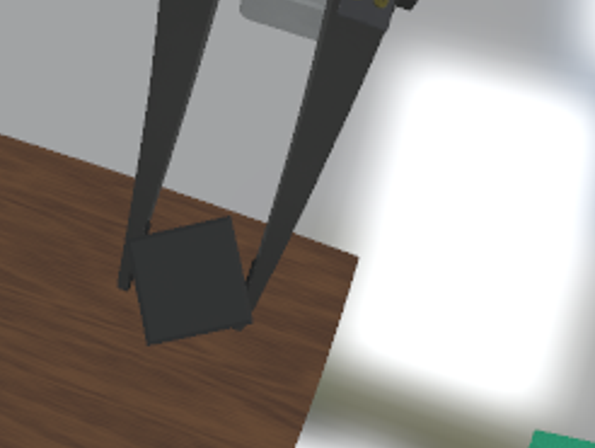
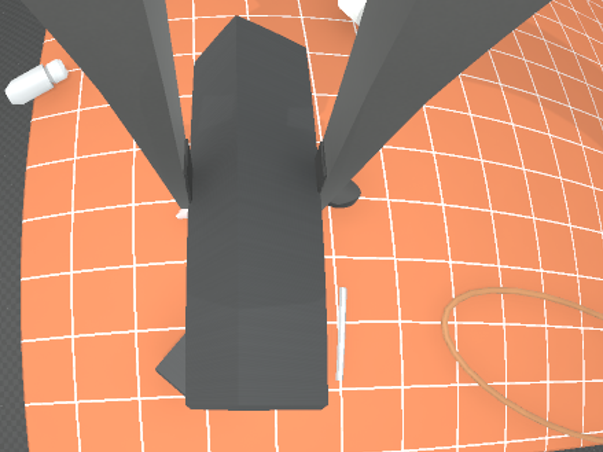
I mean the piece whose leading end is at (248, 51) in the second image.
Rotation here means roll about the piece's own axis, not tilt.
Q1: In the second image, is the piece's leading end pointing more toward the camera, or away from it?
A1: Away

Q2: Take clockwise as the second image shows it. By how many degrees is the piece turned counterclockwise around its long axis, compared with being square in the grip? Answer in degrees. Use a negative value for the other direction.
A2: -31

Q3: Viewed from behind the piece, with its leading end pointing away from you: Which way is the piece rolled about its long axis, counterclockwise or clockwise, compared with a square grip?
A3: Clockwise

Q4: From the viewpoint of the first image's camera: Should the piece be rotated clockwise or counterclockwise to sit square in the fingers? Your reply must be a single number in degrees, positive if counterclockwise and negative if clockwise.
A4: -31

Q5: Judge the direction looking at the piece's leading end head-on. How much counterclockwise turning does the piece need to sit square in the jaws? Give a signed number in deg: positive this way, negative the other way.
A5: -31
